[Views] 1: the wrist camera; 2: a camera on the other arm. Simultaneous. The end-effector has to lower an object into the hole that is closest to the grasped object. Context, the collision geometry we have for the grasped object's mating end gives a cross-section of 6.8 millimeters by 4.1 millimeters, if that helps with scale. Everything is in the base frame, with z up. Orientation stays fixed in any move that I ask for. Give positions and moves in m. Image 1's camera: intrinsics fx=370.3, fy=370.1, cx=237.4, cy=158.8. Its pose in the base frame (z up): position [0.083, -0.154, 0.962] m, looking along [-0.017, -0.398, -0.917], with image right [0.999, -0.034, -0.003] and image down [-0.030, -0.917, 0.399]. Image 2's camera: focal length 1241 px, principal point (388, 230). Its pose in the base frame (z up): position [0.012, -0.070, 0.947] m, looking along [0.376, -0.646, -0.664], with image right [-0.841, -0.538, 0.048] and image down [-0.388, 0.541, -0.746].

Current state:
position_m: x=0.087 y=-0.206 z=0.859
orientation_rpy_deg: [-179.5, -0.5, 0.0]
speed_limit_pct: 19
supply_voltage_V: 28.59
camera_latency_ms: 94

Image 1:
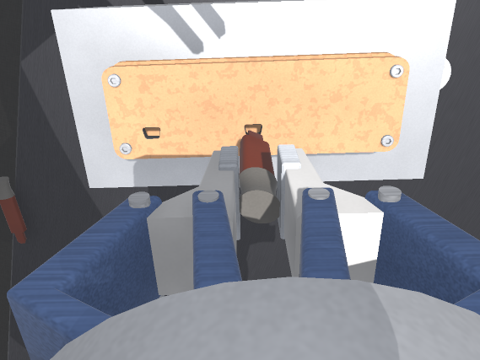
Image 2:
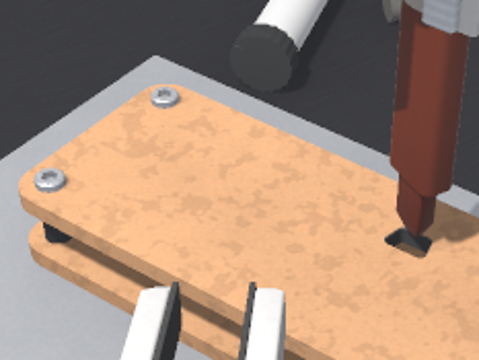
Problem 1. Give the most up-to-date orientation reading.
[-179.5, -0.5, 0.0]
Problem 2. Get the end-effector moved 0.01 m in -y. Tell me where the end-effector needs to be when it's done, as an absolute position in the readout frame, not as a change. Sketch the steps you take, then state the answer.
Now at x=0.087 y=-0.206 z=0.859
Move by x=0.000 y=-0.010 z=0.000
x: 0.087 + 0.000 = 0.087
y: -0.206 - 0.010 = -0.216
z: 0.859 + 0.000 = 0.859
Answer: x=0.087 y=-0.216 z=0.859
